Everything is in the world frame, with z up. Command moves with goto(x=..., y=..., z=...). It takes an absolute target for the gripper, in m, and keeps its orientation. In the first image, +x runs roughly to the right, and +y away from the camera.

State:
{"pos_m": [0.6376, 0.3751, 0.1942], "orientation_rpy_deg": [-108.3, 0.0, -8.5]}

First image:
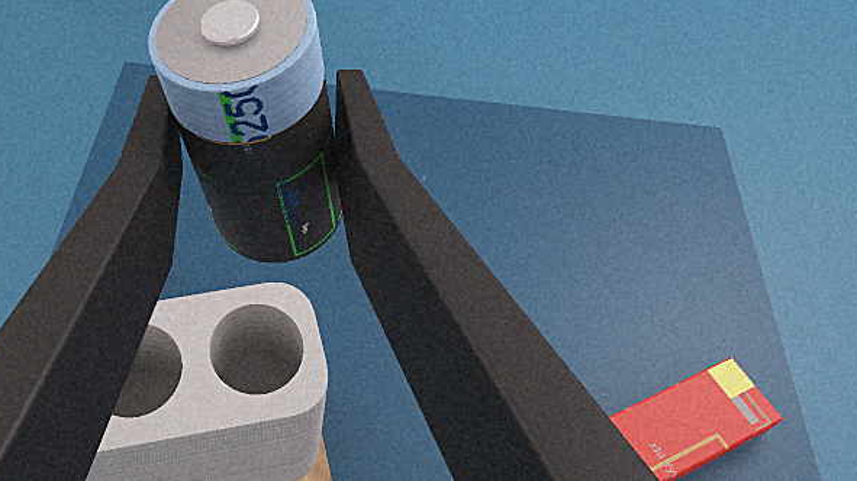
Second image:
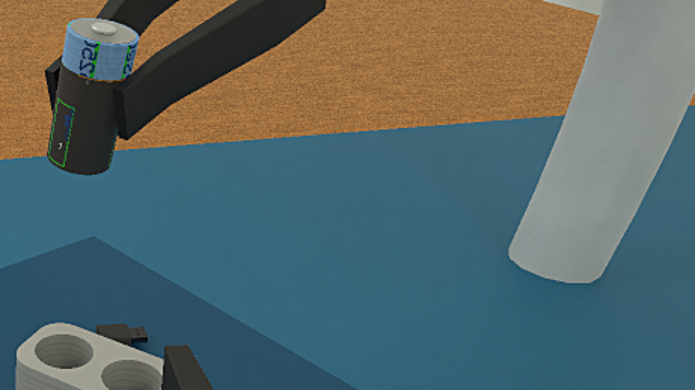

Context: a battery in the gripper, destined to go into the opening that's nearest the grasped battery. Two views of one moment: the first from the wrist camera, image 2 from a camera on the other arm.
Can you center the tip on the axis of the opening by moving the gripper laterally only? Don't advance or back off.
goto(x=0.6331, y=0.3848, z=0.1942)
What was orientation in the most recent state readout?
[-108.3, 0.0, -8.5]
